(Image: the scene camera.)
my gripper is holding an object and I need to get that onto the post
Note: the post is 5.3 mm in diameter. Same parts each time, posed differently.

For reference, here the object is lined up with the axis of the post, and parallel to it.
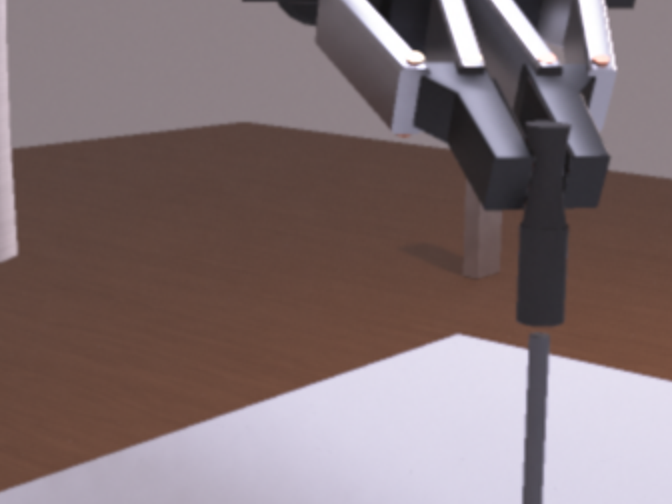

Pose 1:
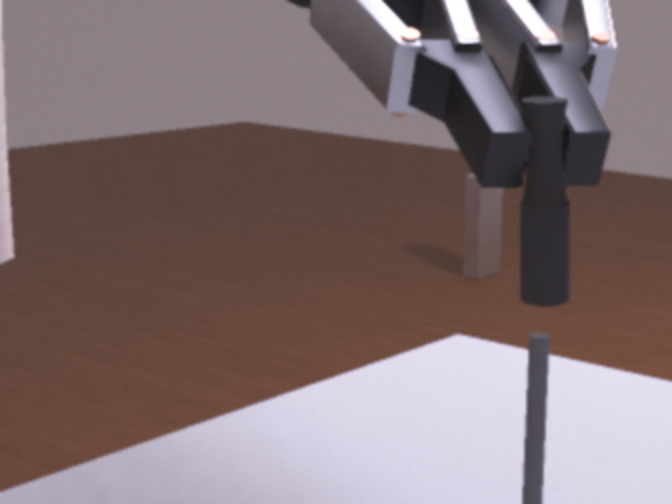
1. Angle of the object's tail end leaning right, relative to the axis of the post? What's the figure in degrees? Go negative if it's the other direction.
-3
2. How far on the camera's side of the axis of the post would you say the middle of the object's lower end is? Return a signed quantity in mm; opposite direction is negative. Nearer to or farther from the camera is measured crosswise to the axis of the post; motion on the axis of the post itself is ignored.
4
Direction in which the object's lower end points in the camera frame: [0.01, 0.97, 0.25]

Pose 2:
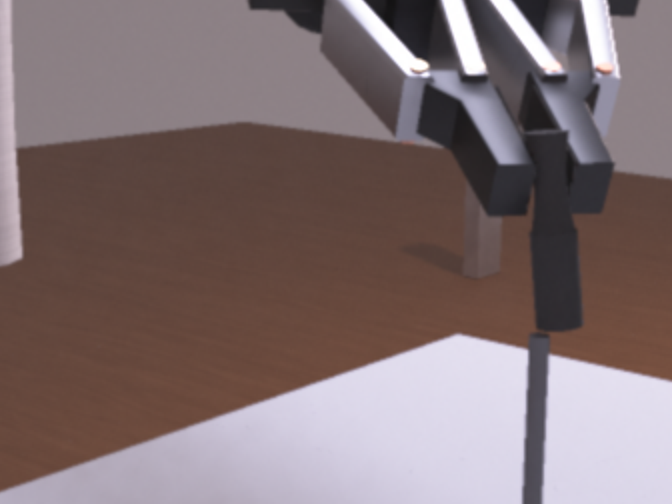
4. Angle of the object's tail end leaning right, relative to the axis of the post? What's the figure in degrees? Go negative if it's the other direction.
-6
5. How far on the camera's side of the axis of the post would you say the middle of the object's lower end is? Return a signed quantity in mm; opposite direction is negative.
-4
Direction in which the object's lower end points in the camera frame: [0.07, 0.98, 0.17]

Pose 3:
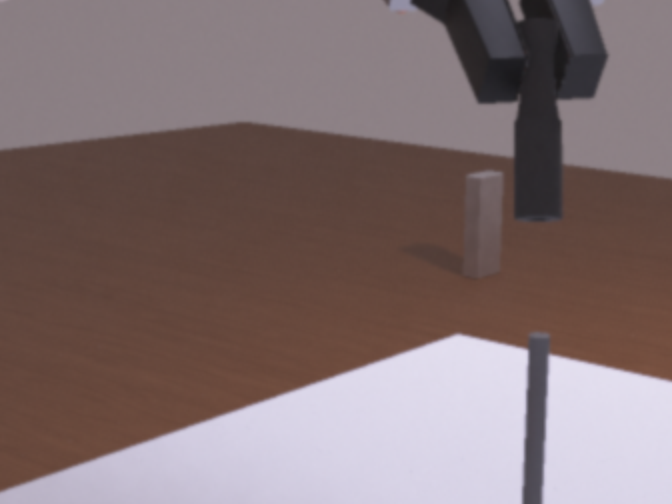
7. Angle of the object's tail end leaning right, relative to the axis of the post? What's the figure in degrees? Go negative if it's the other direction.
-3
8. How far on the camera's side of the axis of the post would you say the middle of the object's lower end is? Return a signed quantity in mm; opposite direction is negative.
-4
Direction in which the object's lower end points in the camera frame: [0.00, 1.00, -0.06]

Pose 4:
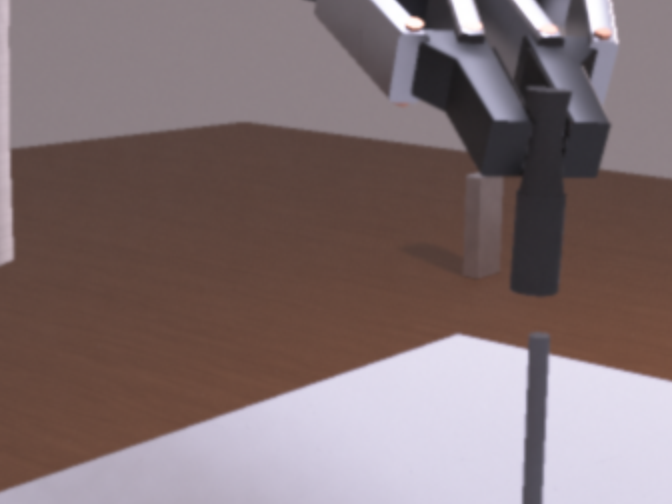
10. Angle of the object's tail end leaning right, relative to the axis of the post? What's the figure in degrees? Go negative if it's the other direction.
2
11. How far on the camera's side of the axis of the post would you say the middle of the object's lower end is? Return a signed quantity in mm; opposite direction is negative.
4
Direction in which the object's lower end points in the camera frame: [-0.07, 0.97, 0.22]

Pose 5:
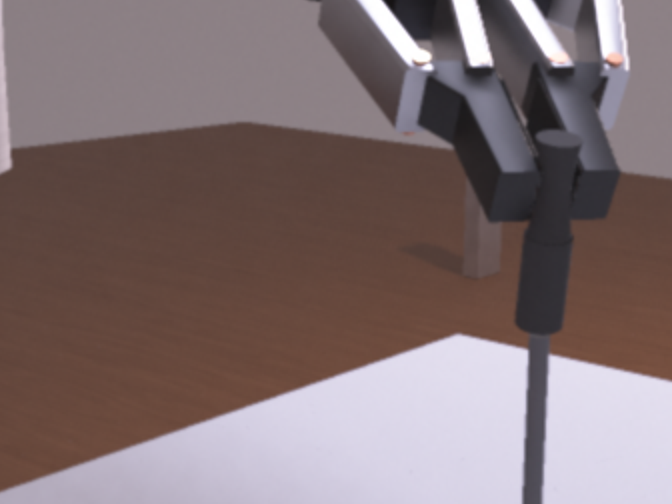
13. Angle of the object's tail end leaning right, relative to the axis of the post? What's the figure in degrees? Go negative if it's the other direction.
4
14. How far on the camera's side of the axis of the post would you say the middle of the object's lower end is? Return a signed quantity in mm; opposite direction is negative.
1
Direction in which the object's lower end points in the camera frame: [-0.08, 0.89, 0.44]
